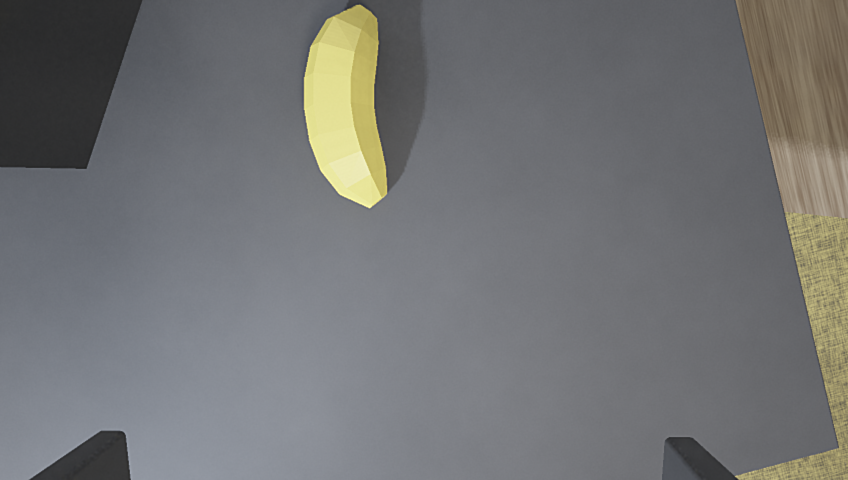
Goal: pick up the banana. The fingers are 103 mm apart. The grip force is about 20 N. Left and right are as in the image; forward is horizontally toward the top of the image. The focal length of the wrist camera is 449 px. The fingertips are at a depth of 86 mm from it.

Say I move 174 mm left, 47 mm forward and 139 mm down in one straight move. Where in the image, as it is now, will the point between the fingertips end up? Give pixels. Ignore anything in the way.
(71, 193)

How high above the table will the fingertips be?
12 mm

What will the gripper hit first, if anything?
Nothing

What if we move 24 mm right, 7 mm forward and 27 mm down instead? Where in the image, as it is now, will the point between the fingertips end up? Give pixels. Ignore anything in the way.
(497, 373)

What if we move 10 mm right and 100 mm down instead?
(441, 311)

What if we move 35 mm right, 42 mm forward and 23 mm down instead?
(553, 234)

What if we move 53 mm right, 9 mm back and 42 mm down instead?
(592, 404)
